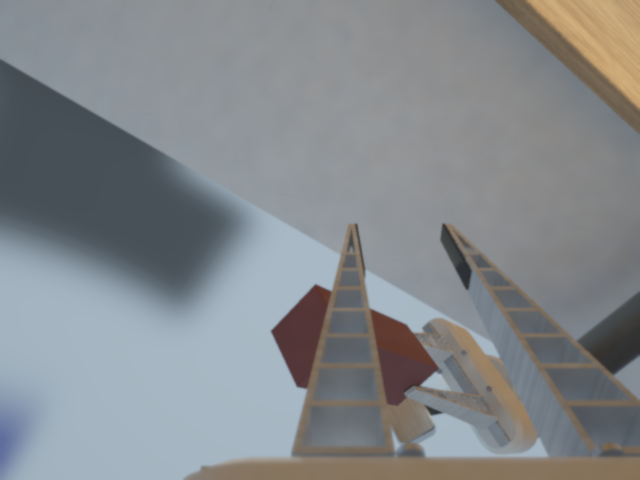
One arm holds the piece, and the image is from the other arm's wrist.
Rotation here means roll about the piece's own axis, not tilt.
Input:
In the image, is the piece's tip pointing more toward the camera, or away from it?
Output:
Toward
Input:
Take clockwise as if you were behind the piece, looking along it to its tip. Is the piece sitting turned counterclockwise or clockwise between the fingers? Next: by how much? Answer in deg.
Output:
Clockwise, 5 deg
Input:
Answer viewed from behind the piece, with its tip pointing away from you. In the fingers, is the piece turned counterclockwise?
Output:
No
